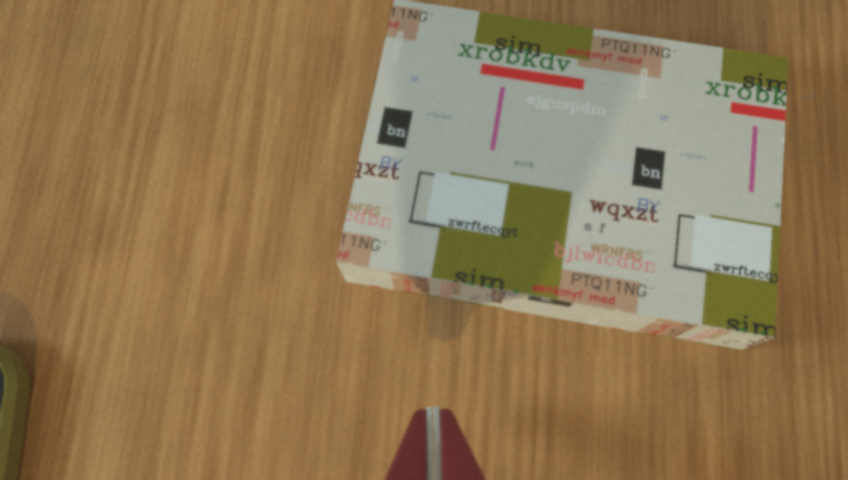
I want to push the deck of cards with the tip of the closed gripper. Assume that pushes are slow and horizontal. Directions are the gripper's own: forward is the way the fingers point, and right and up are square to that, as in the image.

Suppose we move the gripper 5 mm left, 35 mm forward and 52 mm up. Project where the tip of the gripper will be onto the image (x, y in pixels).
(403, 136)

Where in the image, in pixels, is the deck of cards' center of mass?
(563, 171)

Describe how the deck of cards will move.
It slides, and turns clockwise by about 30° (seen from above).
